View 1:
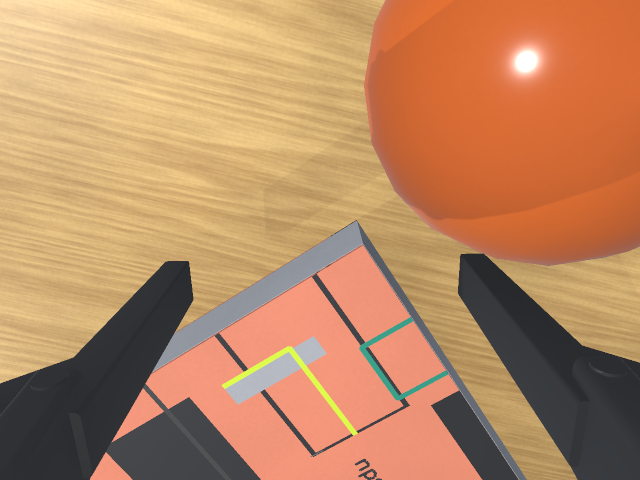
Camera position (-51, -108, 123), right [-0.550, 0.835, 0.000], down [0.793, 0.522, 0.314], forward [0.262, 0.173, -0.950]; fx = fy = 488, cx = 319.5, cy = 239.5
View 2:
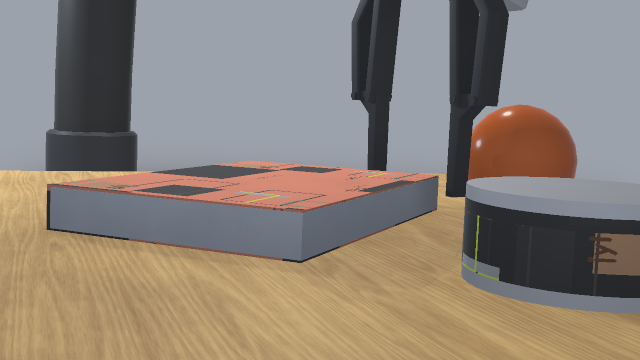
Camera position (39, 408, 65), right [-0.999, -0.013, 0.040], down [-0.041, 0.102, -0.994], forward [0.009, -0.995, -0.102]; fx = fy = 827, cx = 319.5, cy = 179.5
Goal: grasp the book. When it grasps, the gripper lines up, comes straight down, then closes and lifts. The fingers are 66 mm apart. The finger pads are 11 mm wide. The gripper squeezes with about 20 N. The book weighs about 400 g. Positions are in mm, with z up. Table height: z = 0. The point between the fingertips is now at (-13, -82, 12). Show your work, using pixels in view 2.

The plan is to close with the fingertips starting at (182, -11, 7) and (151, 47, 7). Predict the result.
Open fingertips: (45, 199) and (71, 218)
Their height above the table: 7 mm
Way in: a finger hits the book at (85, 188).
Answer: A finger hits the book on the way in.
